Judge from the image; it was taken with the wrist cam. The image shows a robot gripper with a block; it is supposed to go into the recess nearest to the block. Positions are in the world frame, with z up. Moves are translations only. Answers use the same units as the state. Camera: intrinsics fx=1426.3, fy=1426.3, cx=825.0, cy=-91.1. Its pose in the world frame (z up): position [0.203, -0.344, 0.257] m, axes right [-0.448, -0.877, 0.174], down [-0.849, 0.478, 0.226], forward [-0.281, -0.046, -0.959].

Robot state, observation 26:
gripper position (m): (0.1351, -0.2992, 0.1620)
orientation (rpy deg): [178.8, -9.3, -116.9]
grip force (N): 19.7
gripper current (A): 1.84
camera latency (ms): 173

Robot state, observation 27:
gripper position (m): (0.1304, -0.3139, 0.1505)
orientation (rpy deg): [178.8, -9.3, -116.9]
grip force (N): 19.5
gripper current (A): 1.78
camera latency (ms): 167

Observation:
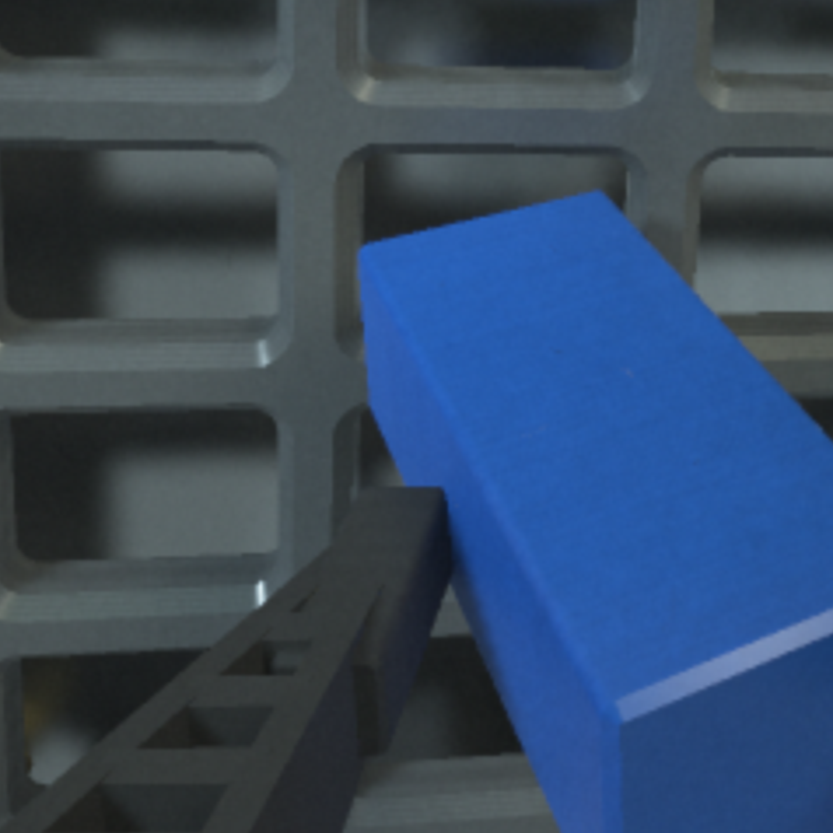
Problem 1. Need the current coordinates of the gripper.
(0.1304, -0.3139, 0.1505)
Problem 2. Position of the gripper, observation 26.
(0.1351, -0.2992, 0.1620)
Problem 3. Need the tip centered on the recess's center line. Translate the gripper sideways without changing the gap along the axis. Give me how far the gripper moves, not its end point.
(0.0002, -0.0001, 0.0000)
